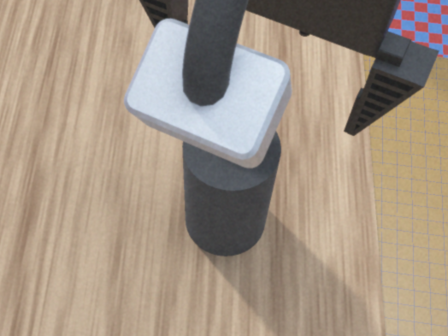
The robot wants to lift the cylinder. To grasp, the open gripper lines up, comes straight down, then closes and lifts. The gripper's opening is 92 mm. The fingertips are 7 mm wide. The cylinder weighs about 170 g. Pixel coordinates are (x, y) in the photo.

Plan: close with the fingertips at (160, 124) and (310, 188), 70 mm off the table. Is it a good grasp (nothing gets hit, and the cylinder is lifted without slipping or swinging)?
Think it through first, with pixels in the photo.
Way in: clear.
The fingers overlap it by 18 mm from their tips.
Width at the pads: 50 mm
Once gripped, the pads press on it about 5° from head-on.
Weight: about 170 g
Center of mass: (228, 186), 6 mm horizontally from the middle of where it's gripped
The pads can hold that.
Answer: Yes
